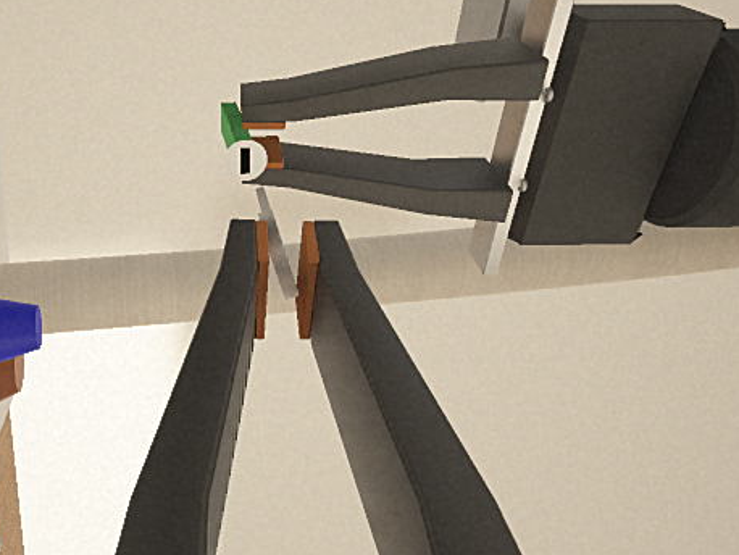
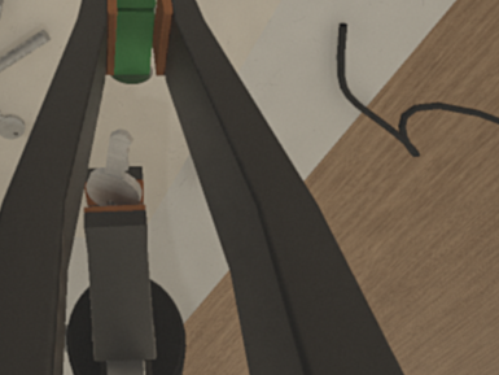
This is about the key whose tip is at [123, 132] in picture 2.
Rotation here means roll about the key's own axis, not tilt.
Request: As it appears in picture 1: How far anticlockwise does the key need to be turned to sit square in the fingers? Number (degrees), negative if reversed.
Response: -19
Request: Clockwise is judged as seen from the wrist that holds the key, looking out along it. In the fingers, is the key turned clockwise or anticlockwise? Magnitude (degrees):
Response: 19 degrees anticlockwise
